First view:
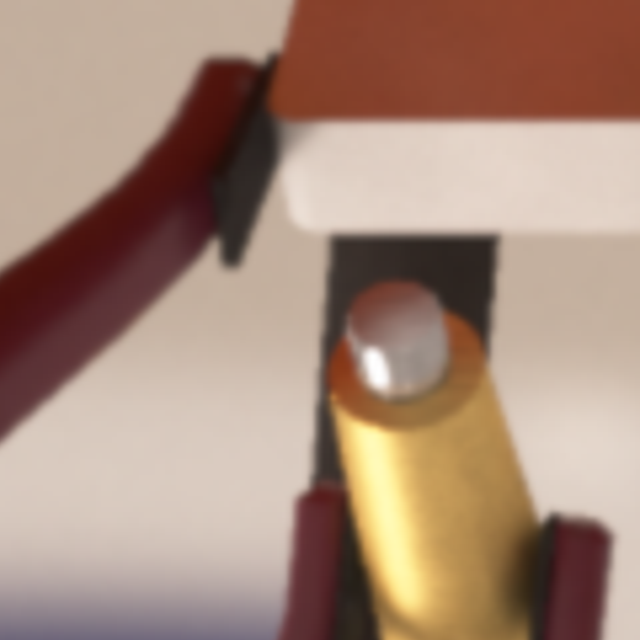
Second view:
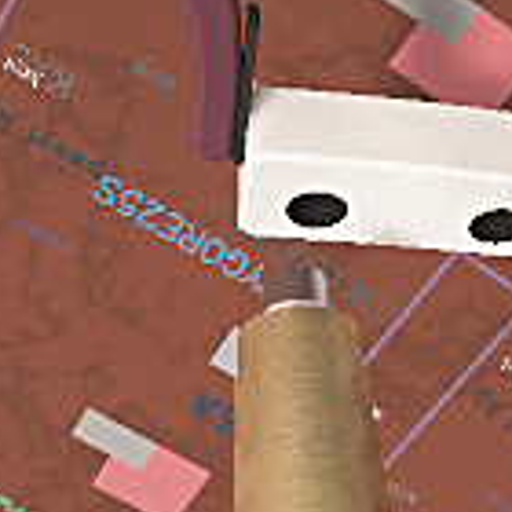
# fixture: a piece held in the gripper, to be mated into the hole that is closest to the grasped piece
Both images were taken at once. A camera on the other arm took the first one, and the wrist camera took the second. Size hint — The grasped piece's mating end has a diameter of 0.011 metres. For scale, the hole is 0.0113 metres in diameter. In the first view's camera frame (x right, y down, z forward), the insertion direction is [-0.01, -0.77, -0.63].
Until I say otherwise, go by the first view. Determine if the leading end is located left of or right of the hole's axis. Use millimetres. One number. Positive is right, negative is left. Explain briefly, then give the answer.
Leading end at (392, 315), hole at (427, 144)
Gap along the axis ≈ 20.3 mm
Pushed straight in, it lands at (374, 189)
Its miss has a component of 57.8 px left
Scale that way ≈ 9.3 px/mm
Offset = 57.8 / 9.3 = 6.2 mm
Answer: -6.2
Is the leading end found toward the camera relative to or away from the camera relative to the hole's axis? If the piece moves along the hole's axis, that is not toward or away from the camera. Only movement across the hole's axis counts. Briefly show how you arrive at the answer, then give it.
The first view: leading end at (392, 315), hole at (427, 144)
The second view: leading end at (293, 282), hole at (316, 210)
Let g be the gap along the axis, d the offset away from the first view's camera, and s the offset to the right in the first view
s ≈ -6.2 mm
In the first view it looks 19.1 mm out along the axis: 0.74 g - 0.67 d - 0.02 s = 19.1
In the second view it looks 11.7 mm out along the axis: 0.8 g + 0.56 d + 0.19 s = 11.7
Solving: g = 20.3 mm, d = -5.9 mm
Answer: toward
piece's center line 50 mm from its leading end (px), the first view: (453, 543)
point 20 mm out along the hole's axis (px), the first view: (440, 269)
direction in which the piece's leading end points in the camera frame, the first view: [-0.08, -0.76, -0.65]
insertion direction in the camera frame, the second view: [0.00, -0.94, 0.35]
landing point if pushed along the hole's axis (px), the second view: (293, 184)
